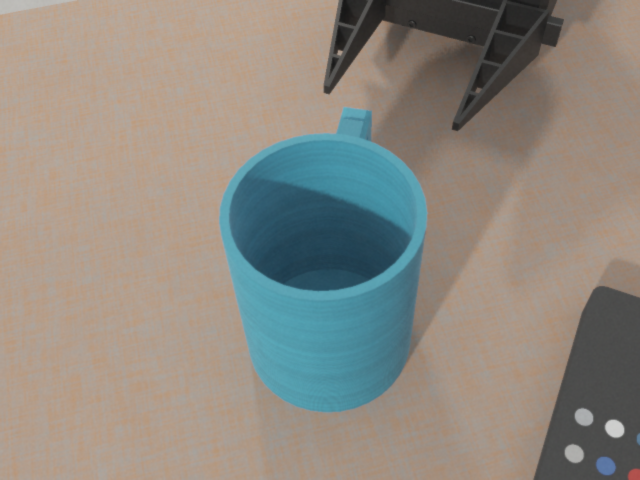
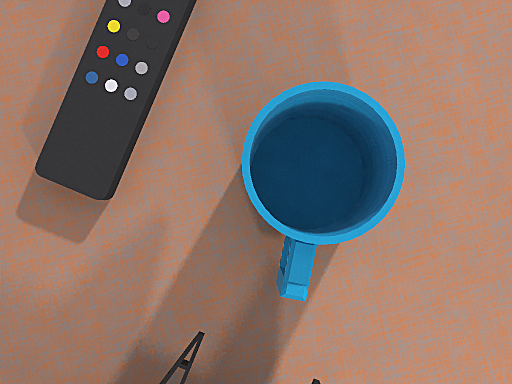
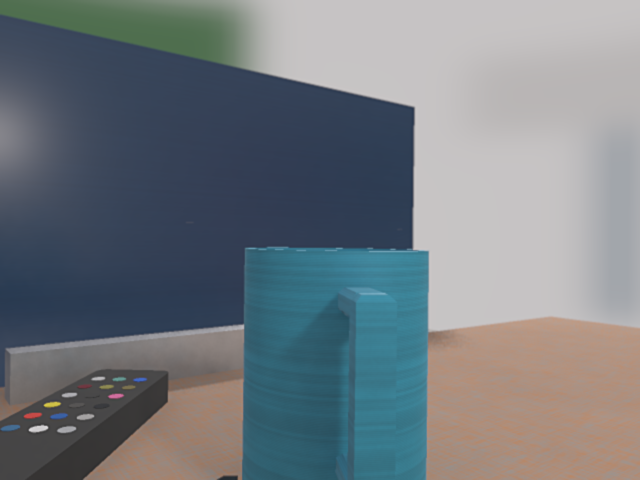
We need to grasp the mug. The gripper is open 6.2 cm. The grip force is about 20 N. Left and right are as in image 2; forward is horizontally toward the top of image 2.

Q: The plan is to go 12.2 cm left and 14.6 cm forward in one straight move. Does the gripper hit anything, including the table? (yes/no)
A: no
